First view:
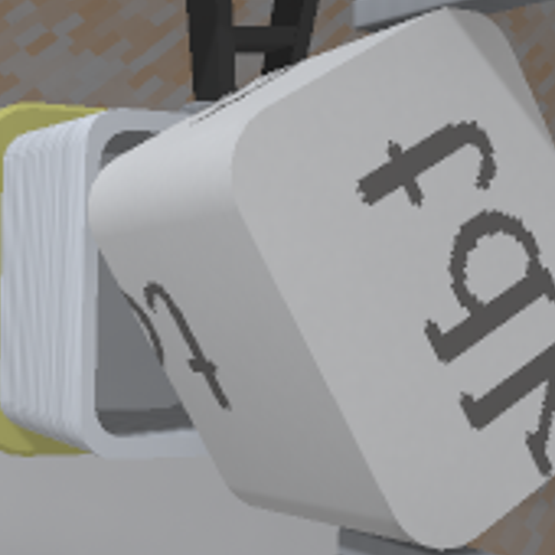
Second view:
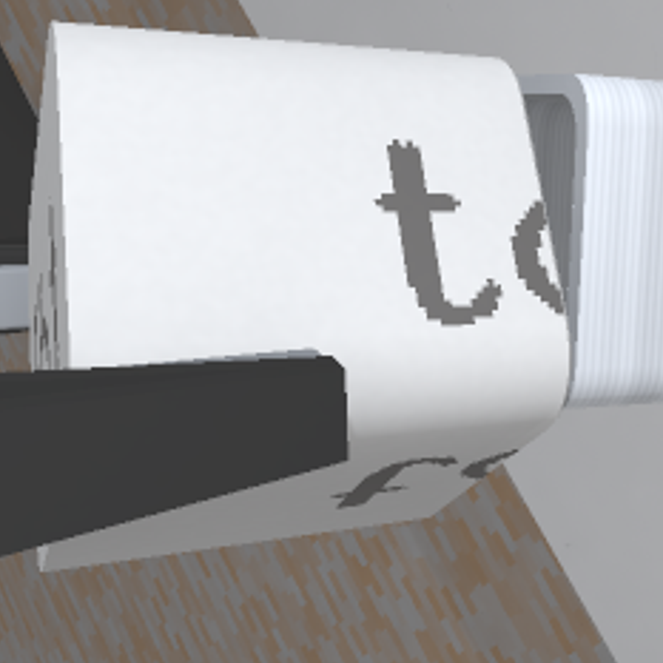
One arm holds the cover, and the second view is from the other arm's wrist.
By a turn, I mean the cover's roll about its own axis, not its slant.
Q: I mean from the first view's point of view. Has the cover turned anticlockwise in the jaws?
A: yes

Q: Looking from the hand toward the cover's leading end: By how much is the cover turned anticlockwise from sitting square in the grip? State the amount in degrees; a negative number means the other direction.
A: 30.4
